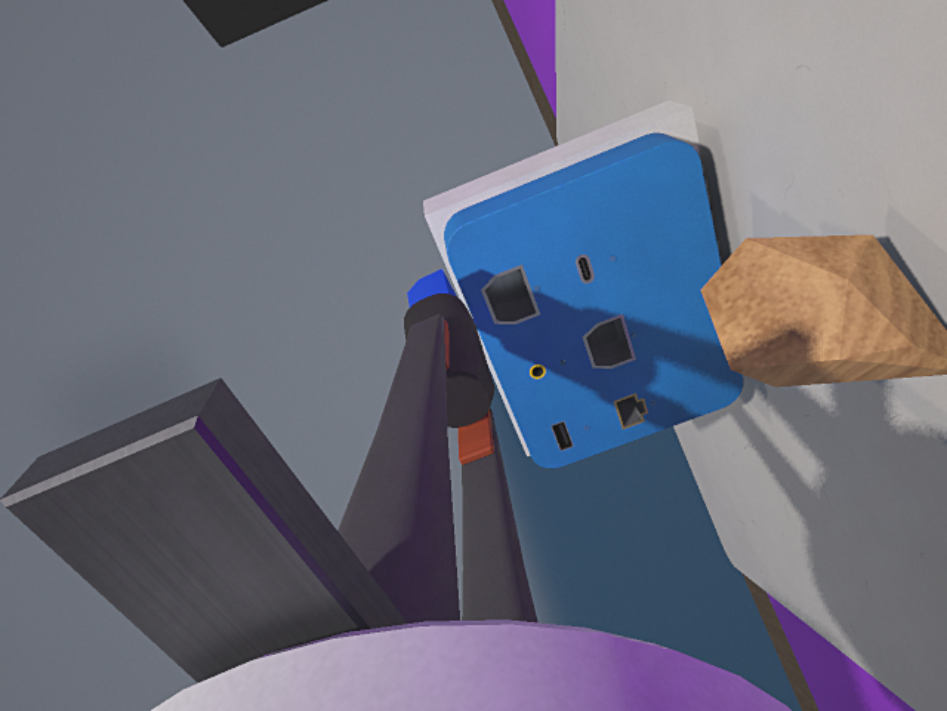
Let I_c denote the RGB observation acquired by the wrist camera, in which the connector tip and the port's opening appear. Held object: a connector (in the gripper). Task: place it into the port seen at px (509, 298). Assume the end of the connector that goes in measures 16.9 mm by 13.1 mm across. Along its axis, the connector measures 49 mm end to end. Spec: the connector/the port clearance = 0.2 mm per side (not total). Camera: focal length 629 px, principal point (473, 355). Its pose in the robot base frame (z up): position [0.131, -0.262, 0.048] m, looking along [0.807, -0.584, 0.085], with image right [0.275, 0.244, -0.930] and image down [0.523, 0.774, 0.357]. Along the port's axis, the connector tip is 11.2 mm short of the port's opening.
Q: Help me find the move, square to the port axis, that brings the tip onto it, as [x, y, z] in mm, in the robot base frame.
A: [12.9, 6.4, -21.7]

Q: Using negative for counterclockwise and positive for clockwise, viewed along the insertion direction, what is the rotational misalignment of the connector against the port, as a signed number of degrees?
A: -3.3°

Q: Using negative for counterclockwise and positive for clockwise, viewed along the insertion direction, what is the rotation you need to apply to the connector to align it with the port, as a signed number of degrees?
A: +3.3°

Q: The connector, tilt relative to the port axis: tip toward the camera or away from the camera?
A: Toward

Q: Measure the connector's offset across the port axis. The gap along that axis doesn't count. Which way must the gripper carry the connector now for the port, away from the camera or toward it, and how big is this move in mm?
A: Away from the camera, 11 mm.

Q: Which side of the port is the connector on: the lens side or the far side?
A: the lens side

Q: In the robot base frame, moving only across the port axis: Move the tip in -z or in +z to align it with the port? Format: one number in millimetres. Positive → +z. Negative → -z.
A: -22

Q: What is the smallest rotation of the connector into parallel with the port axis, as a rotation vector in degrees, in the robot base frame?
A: [1, 0, 10]

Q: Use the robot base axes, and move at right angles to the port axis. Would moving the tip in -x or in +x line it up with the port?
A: +x

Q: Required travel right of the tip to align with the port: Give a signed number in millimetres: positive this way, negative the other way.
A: 23

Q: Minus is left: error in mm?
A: -23 mm
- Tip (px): (434, 298)
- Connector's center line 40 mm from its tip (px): (452, 378)
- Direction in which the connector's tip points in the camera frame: [-0.17, -0.60, 0.79]
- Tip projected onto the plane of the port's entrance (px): (432, 285)
